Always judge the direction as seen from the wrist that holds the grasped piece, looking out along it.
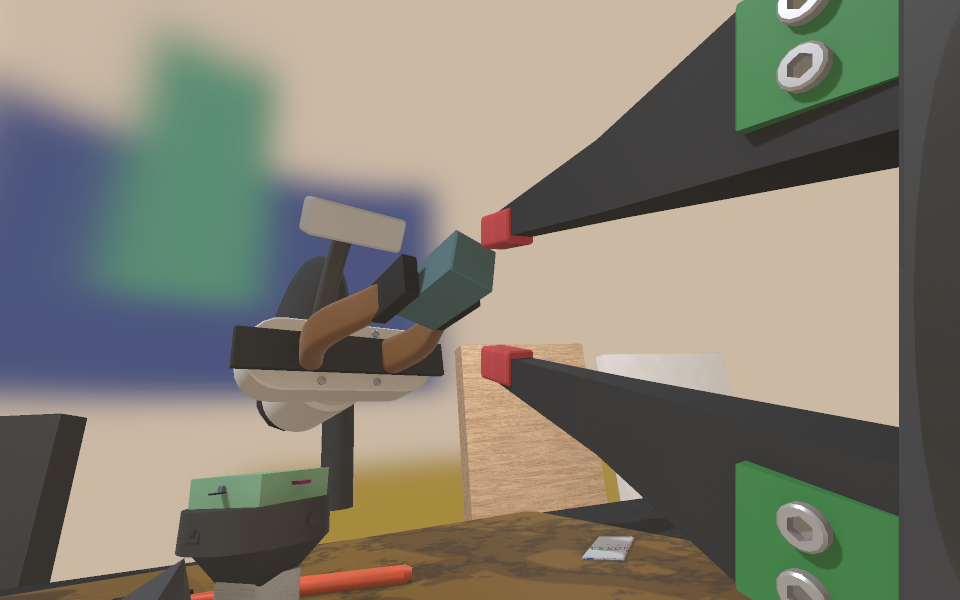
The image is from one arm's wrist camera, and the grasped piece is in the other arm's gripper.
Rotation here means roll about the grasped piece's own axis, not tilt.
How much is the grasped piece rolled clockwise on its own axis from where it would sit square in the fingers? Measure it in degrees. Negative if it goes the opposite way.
-16.5
